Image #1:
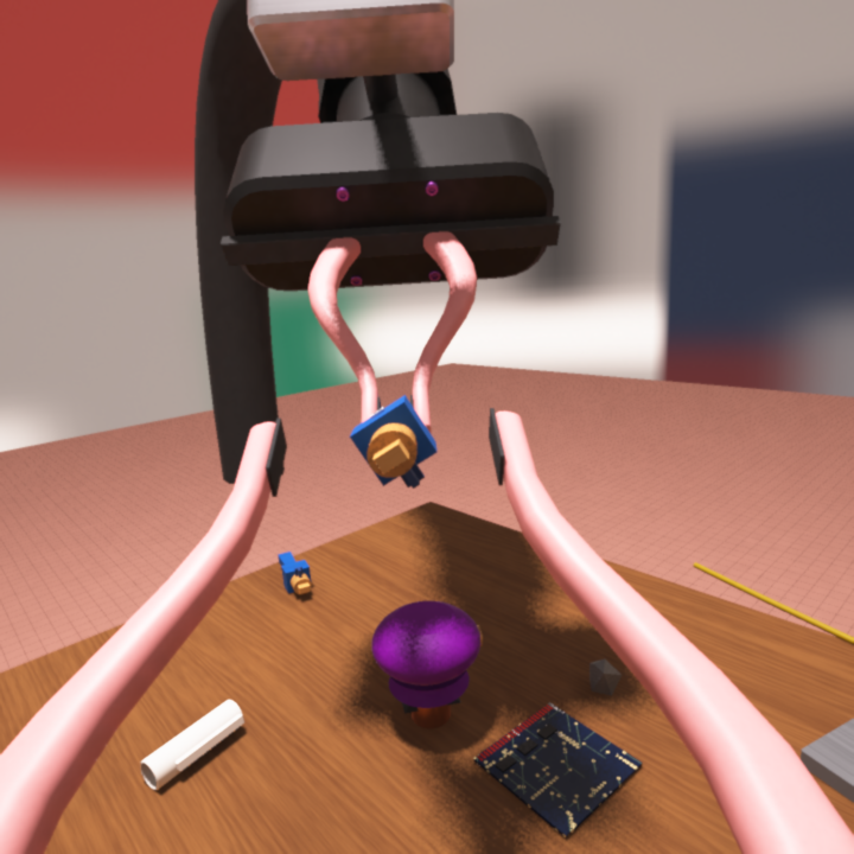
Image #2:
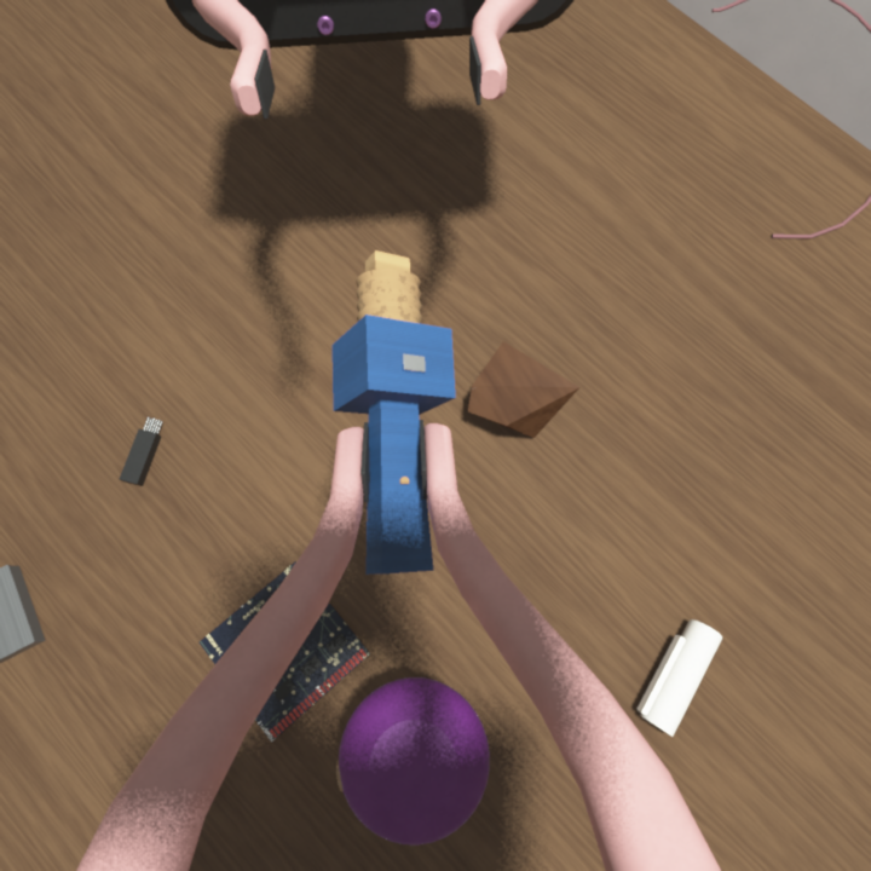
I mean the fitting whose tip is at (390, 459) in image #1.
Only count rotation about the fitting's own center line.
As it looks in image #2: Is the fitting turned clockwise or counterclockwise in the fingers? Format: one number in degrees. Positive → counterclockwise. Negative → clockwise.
-29
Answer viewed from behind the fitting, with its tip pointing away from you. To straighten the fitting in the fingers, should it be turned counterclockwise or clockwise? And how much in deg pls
29 deg counterclockwise
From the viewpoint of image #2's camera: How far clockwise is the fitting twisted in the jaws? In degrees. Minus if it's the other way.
29
